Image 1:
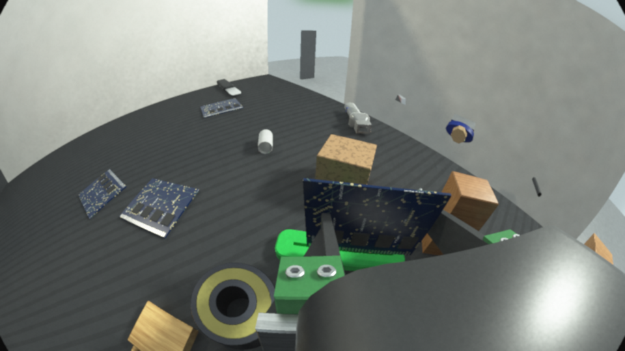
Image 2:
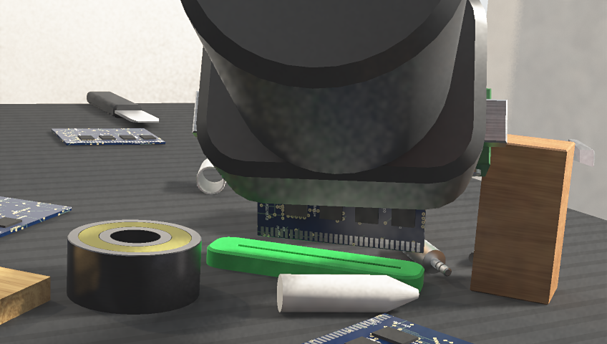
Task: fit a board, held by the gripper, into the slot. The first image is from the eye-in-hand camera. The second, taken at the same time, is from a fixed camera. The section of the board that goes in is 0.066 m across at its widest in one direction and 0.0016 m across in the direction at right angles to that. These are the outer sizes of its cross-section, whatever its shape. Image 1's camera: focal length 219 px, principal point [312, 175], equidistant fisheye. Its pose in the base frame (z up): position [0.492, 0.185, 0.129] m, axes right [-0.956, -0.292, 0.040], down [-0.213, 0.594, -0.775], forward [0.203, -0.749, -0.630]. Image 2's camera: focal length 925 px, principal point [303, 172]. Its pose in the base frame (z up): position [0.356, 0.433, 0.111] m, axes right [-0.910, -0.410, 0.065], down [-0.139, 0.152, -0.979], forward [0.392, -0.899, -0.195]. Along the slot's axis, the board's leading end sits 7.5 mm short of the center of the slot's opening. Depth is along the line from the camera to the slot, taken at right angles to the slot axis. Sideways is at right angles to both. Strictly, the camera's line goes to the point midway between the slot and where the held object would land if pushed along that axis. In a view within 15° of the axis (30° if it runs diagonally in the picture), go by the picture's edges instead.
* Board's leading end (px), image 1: [360, 250]
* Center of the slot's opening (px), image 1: [344, 249]
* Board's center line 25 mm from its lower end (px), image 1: [368, 229]
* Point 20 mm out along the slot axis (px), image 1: [349, 231]
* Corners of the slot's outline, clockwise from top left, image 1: [294, 242], [392, 252], [392, 255], [293, 244]
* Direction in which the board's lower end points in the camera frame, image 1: [0.01, 0.73, 0.69]
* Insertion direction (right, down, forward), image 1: [-0.04, 0.78, 0.63]
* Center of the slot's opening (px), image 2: [317, 256]
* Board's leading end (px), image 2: [338, 243]
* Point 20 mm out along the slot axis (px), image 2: [320, 206]
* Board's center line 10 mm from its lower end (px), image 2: [339, 219]
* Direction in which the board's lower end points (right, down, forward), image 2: [-0.01, 0.96, 0.26]
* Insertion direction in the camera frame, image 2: [-0.07, 0.98, 0.20]
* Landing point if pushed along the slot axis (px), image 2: [337, 262]
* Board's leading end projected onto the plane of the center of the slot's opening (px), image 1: [357, 256]
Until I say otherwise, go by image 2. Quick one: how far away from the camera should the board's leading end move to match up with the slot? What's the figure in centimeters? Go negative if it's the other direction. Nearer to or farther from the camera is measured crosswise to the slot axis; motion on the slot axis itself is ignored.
0.63
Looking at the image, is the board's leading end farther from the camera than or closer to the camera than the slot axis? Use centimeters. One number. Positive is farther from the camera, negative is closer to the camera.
-0.63
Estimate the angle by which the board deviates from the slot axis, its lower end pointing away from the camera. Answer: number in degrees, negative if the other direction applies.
4
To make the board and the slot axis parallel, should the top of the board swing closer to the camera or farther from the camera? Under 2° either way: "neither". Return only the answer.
Farther
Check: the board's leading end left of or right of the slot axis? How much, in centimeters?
0.80 cm right
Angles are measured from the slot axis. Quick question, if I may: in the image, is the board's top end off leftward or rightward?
It is off 3° leftward.
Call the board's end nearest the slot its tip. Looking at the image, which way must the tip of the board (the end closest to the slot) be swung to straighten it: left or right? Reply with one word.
left
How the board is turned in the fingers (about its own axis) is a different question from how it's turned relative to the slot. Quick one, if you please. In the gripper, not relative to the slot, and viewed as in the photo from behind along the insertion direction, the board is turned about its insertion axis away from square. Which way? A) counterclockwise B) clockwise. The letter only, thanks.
B
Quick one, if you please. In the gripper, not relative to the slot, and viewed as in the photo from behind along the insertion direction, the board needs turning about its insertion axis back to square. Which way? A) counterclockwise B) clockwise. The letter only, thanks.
A
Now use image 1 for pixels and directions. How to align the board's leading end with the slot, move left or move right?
Left
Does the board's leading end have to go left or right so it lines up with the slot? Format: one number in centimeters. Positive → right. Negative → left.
-0.99
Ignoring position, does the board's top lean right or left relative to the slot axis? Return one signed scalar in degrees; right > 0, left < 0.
-1
